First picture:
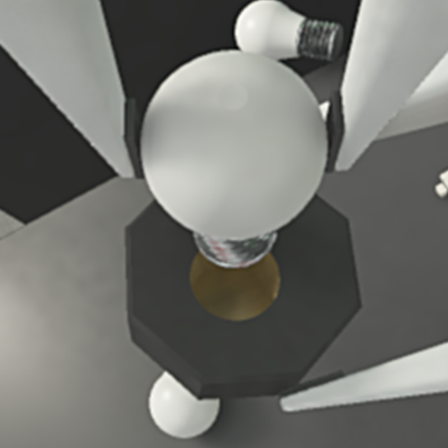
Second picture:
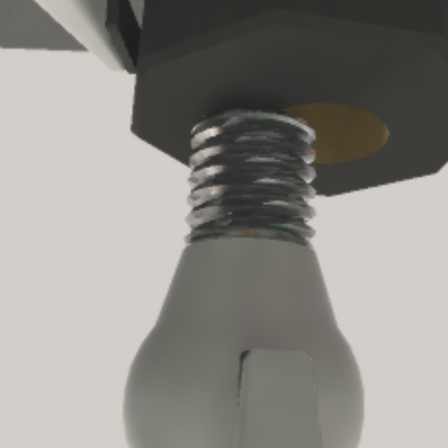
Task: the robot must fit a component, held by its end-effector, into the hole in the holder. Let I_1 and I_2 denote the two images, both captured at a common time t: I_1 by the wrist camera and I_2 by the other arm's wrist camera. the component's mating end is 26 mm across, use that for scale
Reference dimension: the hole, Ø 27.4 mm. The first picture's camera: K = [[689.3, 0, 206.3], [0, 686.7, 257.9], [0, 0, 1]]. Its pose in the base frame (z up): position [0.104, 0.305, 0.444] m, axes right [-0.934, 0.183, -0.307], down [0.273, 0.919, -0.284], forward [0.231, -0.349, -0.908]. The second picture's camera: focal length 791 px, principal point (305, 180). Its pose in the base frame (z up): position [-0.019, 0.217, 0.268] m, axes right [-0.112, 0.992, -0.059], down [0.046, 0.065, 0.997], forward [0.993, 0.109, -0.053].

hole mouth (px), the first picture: (235, 277)
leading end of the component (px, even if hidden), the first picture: (234, 230)
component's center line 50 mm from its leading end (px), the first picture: (233, 155)
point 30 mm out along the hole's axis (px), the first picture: (245, 238)
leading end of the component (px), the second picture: (253, 130)
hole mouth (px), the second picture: (323, 135)
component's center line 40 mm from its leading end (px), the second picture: (247, 326)
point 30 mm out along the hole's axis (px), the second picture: (322, 272)
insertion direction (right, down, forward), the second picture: [0.02, -0.91, 0.41]
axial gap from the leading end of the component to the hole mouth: 1.3 mm
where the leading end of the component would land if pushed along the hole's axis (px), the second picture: (254, 124)
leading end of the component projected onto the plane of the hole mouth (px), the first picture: (234, 232)

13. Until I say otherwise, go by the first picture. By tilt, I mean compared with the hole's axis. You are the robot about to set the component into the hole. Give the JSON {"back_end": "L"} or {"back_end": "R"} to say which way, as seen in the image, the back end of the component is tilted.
{"back_end": "L"}

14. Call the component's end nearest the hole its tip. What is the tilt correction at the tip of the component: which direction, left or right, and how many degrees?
Left, 5°

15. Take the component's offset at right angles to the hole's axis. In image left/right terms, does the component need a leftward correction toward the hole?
No

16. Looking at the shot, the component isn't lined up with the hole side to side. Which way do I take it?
Right

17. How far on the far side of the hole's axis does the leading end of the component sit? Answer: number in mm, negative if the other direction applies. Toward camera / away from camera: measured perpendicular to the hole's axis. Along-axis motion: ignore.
14.6

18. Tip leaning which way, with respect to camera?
Away from the camera.

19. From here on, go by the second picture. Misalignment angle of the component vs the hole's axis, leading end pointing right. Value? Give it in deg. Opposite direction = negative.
-1

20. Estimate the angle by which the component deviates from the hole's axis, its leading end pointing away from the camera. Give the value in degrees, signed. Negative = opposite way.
-6

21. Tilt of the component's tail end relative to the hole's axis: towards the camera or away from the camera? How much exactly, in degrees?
away, 6°
